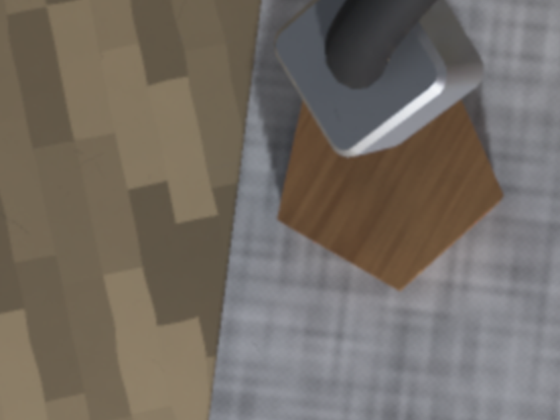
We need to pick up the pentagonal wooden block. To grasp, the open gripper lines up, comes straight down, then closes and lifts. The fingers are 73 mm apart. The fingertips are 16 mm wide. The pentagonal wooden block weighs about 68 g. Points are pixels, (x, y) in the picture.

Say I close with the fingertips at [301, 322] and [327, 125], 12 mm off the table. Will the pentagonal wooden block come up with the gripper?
No.
